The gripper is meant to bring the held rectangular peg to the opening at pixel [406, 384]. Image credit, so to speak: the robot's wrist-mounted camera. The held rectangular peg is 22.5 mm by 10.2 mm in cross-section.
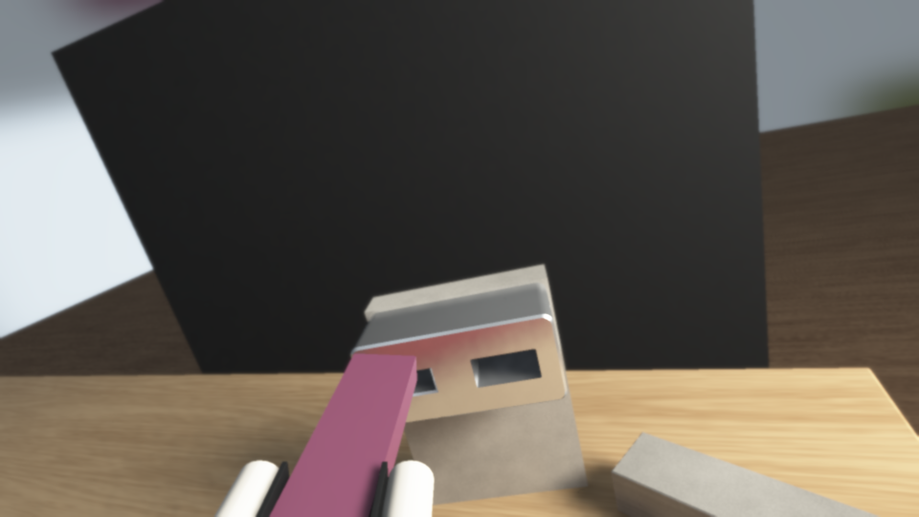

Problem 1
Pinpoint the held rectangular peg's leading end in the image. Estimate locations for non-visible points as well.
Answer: (386, 365)

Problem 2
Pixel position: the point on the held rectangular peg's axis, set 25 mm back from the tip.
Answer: (369, 410)

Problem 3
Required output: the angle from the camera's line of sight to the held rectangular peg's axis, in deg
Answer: 35 degrees

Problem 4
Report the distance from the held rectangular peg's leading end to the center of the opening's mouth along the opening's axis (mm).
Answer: 21.4 mm

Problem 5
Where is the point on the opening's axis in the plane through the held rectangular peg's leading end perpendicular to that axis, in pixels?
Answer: (396, 417)

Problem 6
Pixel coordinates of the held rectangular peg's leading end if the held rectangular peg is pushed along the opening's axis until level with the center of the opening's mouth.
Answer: (397, 337)

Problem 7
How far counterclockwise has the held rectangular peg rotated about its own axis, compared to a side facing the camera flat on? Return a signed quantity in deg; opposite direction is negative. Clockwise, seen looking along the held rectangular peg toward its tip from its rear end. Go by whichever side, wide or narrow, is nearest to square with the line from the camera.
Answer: 21

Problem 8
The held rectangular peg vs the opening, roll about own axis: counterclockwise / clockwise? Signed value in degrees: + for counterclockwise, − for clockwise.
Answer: -14

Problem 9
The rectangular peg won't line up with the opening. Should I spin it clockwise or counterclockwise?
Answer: Spin it 14° counterclockwise.

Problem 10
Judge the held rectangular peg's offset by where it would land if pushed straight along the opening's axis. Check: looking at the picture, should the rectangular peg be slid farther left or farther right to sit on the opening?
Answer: Farther right

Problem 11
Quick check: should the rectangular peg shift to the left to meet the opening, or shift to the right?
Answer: It should shift to the right.

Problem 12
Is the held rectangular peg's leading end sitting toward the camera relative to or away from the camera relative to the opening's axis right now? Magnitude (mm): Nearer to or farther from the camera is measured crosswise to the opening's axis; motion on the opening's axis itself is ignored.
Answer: toward, 20.3 mm

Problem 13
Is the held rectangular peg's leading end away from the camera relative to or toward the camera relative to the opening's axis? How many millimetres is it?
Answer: toward, 20.3 mm

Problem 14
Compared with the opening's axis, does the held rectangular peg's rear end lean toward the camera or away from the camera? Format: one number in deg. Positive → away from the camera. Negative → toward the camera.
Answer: 1
